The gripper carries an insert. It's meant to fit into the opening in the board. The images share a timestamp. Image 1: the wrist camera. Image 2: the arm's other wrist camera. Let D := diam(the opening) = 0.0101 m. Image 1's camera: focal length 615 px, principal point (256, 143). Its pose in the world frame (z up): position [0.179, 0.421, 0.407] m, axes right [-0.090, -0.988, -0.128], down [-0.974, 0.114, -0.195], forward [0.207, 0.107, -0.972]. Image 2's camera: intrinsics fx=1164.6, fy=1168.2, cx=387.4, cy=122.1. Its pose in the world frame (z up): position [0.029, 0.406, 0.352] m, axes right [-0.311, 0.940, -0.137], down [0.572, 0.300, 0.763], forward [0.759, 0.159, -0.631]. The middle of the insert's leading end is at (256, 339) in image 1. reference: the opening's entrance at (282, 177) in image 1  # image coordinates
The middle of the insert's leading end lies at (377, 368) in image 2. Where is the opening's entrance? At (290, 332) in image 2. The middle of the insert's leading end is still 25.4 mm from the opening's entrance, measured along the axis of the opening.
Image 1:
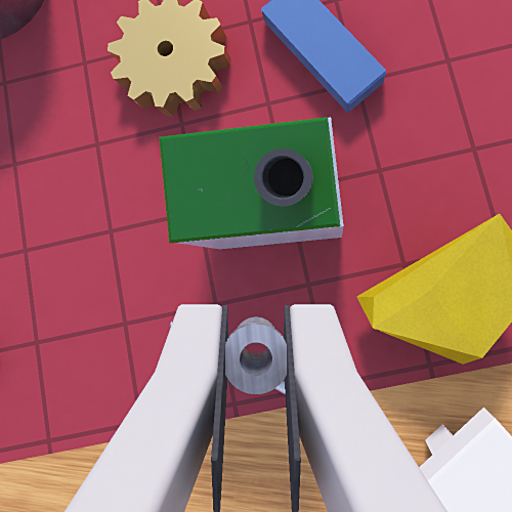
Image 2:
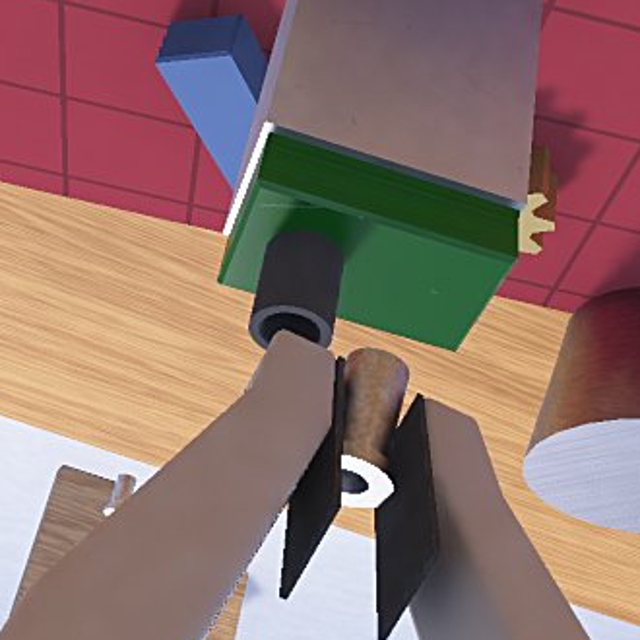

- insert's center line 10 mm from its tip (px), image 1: (256, 350)
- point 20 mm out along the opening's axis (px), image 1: (276, 177)
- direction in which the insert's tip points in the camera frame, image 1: [0.00, 0.11, 0.99]
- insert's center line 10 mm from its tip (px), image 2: (360, 432)
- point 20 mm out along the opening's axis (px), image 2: (270, 437)
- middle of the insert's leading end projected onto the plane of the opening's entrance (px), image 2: (394, 226)
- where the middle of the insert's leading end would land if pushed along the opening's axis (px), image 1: (267, 312)

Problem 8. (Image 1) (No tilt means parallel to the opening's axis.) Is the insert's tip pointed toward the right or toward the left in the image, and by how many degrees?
Toward the left, 7°

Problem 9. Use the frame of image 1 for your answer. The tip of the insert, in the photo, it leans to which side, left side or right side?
left

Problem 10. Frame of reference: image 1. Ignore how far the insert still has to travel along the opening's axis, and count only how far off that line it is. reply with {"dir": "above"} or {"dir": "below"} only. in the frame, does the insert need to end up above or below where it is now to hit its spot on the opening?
{"dir": "above"}

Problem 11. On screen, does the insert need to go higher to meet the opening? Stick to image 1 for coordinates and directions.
Yes

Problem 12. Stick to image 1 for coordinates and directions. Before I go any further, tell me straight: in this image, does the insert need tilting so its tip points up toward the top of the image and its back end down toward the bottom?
Yes

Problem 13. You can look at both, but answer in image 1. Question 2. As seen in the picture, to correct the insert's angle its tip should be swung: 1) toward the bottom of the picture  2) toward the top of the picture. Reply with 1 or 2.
2

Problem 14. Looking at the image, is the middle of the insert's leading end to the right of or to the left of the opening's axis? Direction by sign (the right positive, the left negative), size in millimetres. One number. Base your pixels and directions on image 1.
-3.7
